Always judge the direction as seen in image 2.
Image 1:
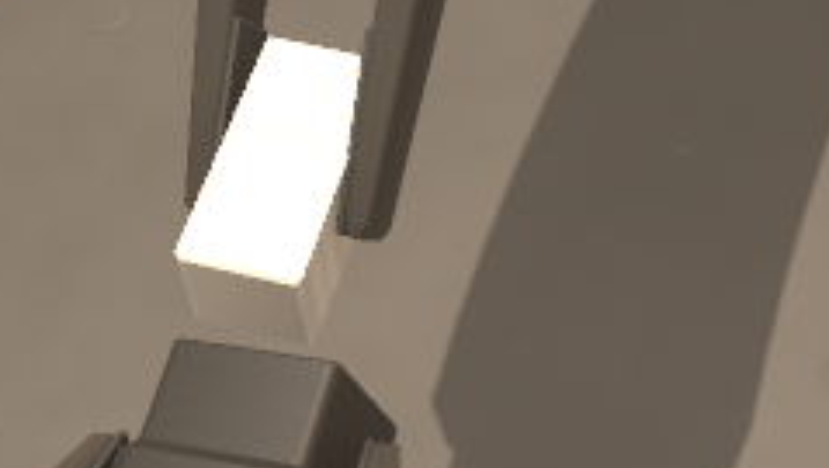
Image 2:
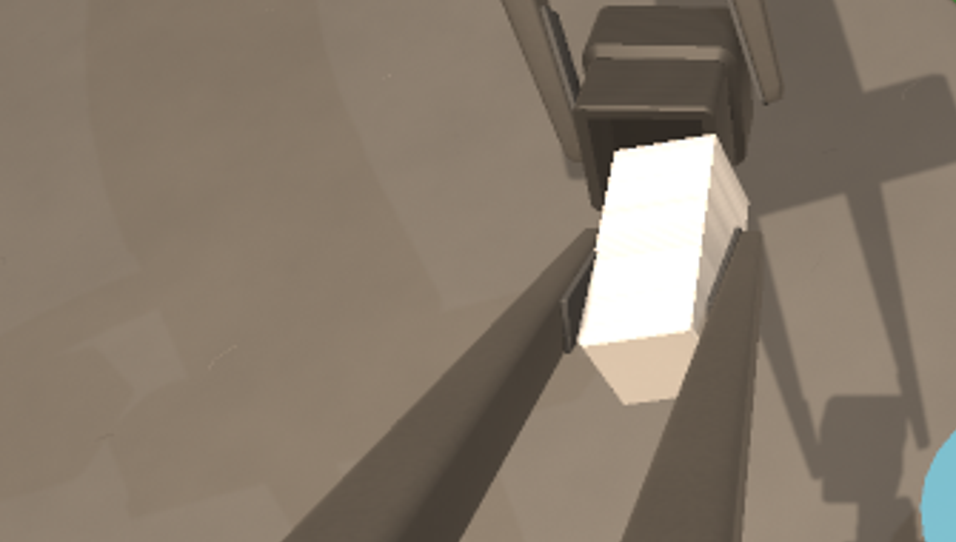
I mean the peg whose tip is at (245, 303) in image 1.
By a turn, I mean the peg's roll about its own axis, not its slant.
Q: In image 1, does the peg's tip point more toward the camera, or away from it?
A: Toward
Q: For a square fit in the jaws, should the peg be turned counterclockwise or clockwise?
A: Clockwise
